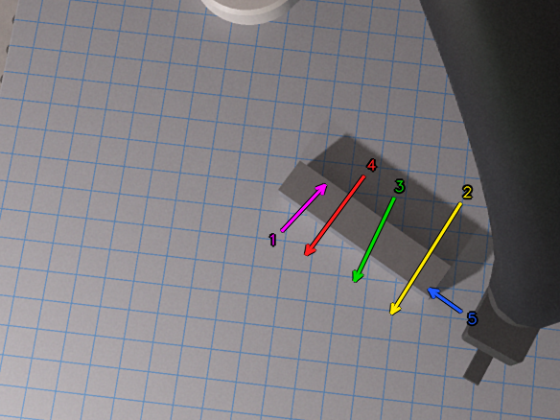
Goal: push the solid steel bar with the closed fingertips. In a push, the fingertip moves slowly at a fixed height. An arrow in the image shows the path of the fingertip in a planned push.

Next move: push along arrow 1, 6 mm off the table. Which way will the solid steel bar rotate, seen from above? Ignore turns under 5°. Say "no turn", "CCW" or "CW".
CW
